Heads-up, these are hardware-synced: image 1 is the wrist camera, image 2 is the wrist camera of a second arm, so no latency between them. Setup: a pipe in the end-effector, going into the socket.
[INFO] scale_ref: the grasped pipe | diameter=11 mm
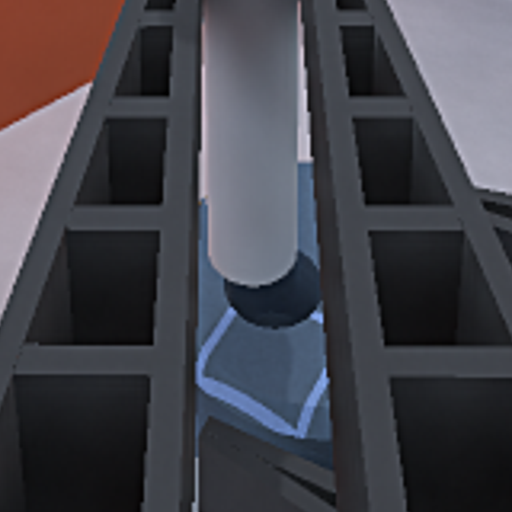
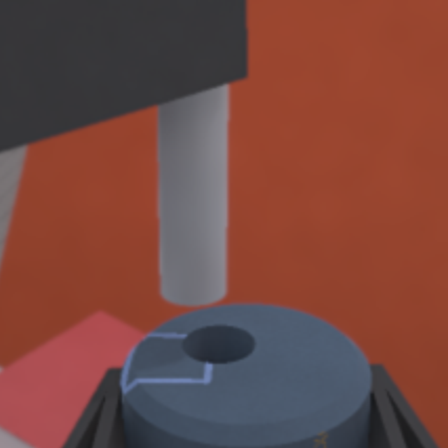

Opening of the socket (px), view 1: (273, 284)
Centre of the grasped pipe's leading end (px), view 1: (252, 248)
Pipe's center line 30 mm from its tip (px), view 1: (251, 47)
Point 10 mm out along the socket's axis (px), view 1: (273, 225)
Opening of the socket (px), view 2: (218, 343)
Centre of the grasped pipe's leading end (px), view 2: (193, 290)
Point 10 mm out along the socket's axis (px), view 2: (217, 291)
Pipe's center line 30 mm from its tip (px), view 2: (192, 117)
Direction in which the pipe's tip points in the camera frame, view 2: [-0.01, 0.94, 0.34]
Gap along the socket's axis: 9.7 mm
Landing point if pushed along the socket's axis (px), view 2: (195, 341)
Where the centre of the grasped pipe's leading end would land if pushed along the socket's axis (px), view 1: (252, 306)
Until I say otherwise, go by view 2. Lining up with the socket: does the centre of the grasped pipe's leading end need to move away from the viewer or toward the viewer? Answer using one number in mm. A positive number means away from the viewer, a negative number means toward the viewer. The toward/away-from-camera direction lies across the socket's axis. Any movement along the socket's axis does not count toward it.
-1.1
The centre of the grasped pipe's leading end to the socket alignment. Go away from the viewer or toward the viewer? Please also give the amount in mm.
Toward, 1.1 mm
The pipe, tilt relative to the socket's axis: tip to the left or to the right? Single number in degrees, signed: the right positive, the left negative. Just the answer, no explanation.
-1
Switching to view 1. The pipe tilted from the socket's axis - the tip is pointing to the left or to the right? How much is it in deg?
0°
